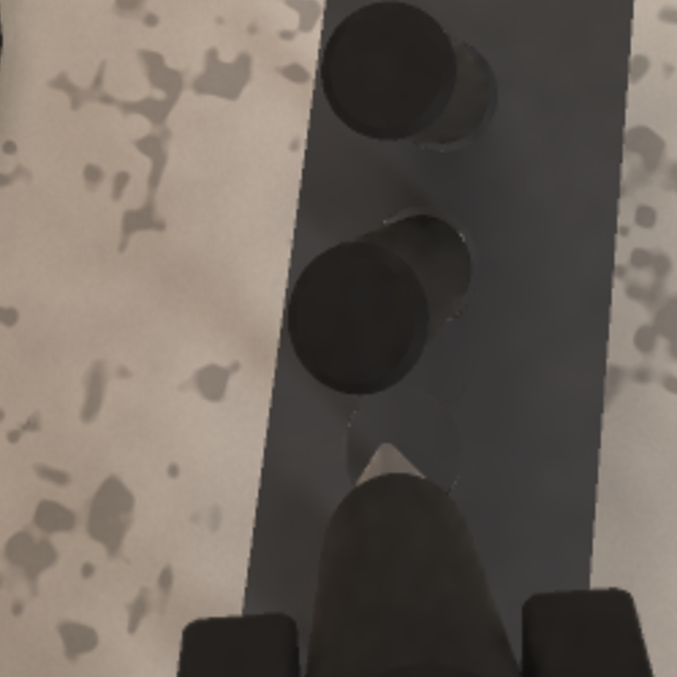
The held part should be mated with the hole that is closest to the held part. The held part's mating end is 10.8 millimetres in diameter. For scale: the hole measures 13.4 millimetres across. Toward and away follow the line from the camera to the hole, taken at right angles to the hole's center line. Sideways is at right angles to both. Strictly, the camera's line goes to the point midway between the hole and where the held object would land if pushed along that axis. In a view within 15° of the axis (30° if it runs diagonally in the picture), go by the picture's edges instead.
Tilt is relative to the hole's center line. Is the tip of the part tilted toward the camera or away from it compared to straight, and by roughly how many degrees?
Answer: Away from the camera, 8.6°
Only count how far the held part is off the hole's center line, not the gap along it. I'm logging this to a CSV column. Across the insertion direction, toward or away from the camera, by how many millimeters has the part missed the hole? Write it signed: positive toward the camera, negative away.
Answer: -1
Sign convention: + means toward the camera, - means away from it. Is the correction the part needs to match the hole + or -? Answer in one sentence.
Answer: The correction is +.
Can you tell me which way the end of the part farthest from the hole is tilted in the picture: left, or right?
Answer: Right
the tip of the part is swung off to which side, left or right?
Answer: left
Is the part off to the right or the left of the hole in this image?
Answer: The left
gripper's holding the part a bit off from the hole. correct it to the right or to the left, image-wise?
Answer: to the right
